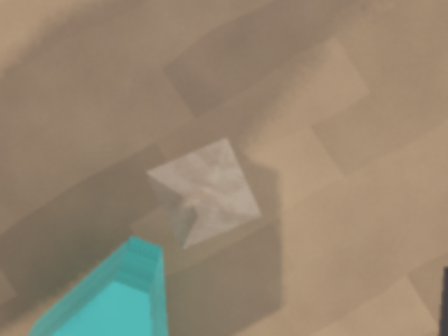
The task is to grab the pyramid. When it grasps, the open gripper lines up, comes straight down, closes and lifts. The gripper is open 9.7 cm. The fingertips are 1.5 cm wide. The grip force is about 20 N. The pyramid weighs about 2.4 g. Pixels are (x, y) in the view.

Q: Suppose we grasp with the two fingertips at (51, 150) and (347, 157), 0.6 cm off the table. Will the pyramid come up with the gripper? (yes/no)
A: no
